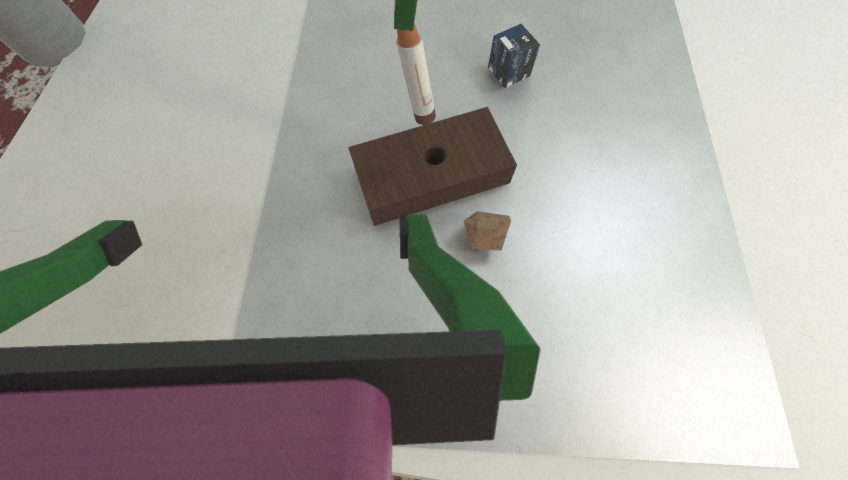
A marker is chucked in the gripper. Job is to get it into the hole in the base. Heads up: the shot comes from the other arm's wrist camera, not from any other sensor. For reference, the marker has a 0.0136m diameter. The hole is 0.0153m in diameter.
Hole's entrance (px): (434, 155)
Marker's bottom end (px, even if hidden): (425, 117)
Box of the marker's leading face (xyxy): [416, 111, 434, 124]
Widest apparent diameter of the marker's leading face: 18 px
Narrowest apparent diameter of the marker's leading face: 13 px
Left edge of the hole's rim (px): (424, 154)
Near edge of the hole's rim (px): (434, 163)
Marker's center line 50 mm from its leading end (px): (410, 49)
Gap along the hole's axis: 43.2 mm
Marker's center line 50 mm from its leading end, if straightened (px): (424, 54)
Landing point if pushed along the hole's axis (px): (426, 156)
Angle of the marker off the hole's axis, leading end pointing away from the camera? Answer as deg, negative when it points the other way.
-5
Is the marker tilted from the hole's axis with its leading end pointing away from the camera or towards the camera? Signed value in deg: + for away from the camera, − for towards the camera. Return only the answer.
-5
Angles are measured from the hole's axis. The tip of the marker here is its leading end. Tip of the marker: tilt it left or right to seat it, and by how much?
Left by 9°
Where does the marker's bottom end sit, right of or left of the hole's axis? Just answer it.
Left
